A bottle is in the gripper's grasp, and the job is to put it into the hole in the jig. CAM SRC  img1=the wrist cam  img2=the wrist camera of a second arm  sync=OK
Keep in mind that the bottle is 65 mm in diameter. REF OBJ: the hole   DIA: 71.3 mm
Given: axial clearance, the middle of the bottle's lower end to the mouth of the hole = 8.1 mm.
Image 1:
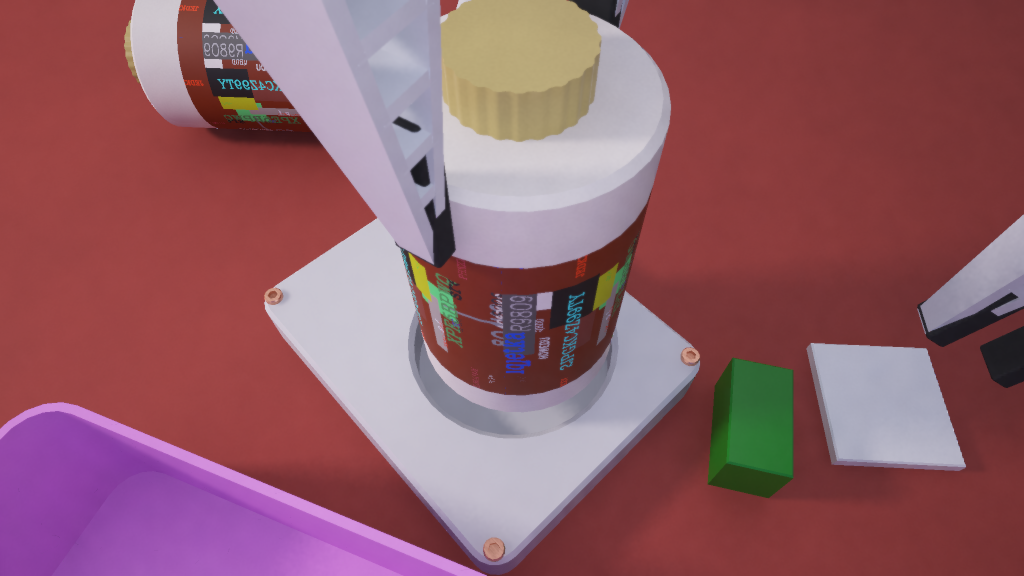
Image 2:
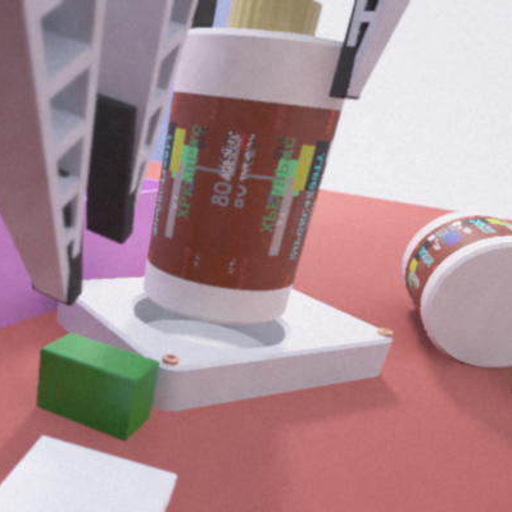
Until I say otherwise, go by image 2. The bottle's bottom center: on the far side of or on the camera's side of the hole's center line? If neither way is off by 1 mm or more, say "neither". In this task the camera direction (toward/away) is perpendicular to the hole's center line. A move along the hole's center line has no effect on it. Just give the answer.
camera's side
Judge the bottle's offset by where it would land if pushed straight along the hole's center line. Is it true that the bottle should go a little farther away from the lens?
Yes
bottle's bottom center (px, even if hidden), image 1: [517, 326]
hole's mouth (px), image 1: [513, 337]
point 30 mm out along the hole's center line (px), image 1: [512, 292]
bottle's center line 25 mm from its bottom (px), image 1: [517, 287]
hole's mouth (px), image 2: [209, 315]
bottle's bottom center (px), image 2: [212, 299]
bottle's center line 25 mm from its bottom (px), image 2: [223, 245]
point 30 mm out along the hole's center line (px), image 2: [222, 252]
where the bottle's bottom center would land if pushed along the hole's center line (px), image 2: [208, 316]
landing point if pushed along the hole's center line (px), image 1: [517, 337]
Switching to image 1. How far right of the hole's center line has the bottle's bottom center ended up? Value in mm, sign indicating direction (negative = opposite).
2
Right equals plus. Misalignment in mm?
2 mm
